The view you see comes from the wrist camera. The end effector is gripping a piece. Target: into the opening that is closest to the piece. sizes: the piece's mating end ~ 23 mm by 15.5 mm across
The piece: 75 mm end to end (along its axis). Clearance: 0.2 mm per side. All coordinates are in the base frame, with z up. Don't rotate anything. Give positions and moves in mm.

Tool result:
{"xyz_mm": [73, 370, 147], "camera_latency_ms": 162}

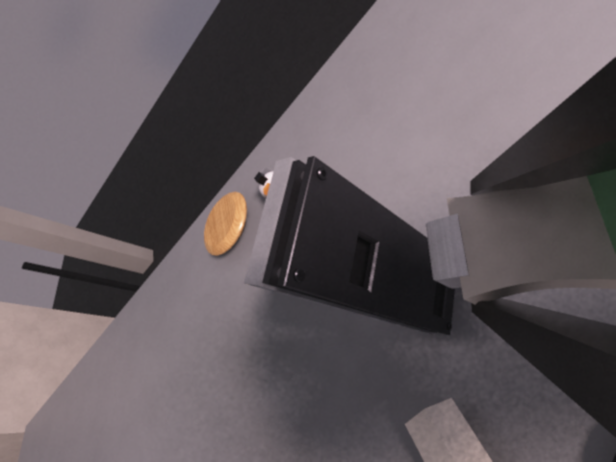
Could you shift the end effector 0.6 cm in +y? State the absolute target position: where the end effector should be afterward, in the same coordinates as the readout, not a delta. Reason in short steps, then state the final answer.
Now at [73, 370, 147]
Move by [0, 6, 0]
x: 73 + 0 = 73
y: 370 + 6 = 376
z: 147 + 0 = 147
Answer: [73, 376, 147]
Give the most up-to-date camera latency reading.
162 ms
